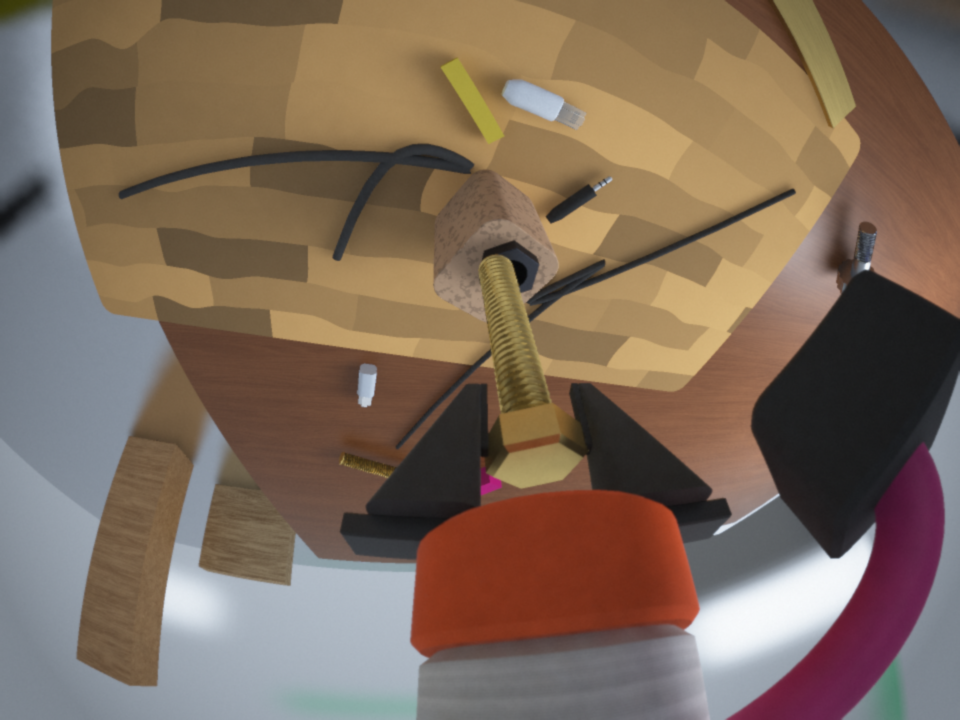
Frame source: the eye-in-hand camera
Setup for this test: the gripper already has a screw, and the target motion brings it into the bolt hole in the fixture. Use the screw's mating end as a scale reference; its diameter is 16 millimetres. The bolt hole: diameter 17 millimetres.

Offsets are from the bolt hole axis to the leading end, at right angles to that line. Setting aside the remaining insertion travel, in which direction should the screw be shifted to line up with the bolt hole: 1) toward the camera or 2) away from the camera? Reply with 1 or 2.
2

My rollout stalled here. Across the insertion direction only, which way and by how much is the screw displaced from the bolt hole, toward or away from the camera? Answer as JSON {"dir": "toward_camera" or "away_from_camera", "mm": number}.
{"dir": "toward_camera", "mm": 5.6}

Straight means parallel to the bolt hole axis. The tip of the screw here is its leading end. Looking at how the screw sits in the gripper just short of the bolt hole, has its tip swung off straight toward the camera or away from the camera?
Its tip has swung 3° away from the camera.

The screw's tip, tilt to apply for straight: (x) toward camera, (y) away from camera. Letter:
x

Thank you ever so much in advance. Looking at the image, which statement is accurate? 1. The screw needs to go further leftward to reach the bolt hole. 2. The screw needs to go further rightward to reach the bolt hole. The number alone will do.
2
